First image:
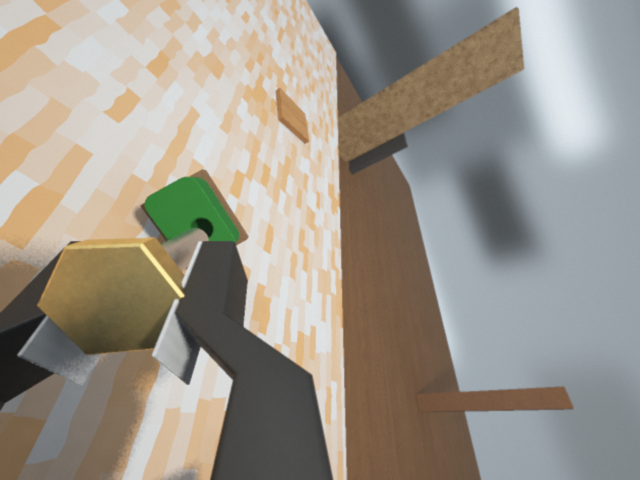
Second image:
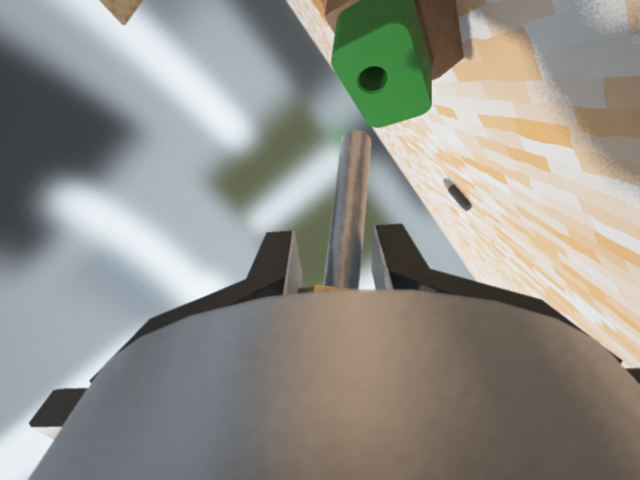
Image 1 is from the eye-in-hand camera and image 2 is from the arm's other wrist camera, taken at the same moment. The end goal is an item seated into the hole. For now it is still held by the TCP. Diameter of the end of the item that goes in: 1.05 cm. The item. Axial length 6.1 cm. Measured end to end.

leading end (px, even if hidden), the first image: (195, 240)
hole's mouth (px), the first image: (201, 229)
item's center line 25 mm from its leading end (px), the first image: (174, 255)
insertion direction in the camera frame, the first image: [-0.16, -0.20, 0.97]
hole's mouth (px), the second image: (373, 80)
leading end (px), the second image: (356, 138)
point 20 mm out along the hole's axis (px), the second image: (369, 123)
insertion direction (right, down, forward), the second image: [0.12, -0.95, 0.30]
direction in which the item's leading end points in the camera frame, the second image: [0.12, -0.95, 0.29]
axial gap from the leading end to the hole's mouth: 26.7 mm
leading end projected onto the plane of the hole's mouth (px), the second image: (361, 79)
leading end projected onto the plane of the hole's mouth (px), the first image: (210, 229)

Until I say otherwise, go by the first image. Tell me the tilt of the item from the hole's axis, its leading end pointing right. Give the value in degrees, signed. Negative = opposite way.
0

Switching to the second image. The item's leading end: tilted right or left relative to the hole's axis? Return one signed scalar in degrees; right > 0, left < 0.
0
